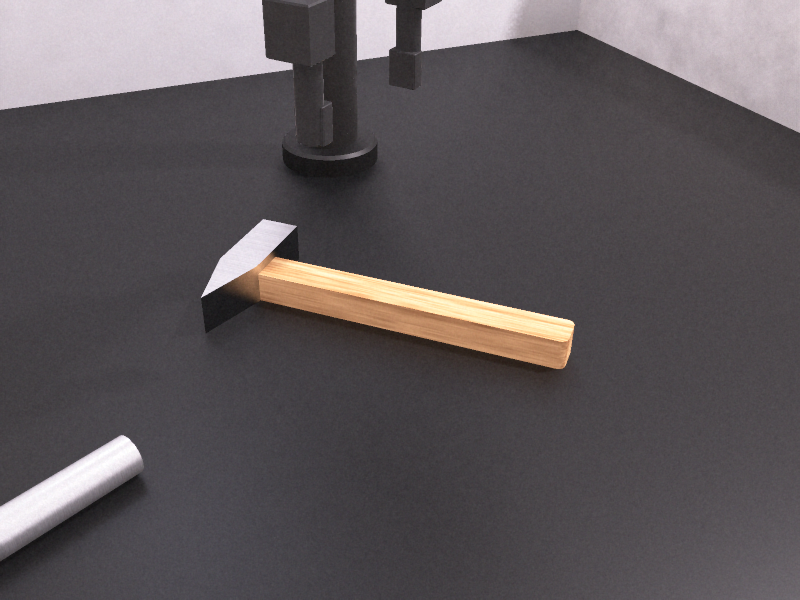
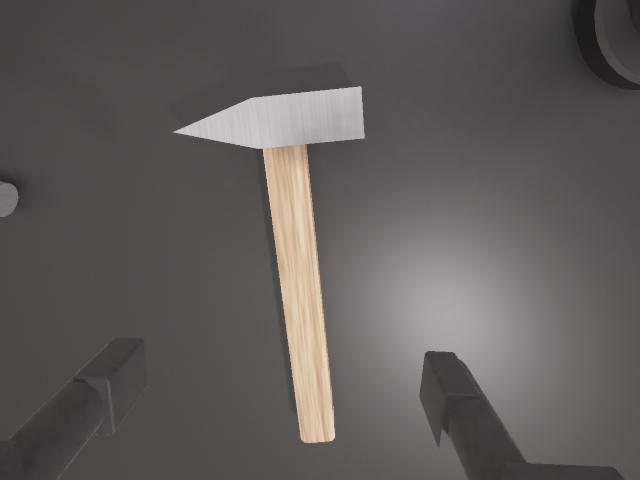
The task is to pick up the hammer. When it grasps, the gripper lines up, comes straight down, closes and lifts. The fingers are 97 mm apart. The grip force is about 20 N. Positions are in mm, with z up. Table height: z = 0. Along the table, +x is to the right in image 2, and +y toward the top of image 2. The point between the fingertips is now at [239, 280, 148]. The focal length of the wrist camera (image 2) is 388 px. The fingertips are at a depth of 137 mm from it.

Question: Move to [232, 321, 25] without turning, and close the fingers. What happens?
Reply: The fingers miss it, and close on air.

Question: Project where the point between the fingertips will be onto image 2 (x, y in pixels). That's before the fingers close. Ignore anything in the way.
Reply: [291, 198]

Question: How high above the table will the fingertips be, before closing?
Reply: 25 mm

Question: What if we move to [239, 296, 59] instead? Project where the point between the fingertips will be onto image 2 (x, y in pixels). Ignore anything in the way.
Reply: [298, 252]

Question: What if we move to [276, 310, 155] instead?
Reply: [398, 300]

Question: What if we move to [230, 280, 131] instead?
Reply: [266, 344]

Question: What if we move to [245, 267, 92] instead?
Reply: [307, 327]

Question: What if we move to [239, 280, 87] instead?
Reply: [296, 298]

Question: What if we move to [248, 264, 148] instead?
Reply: [310, 409]

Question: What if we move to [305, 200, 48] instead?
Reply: [403, 389]
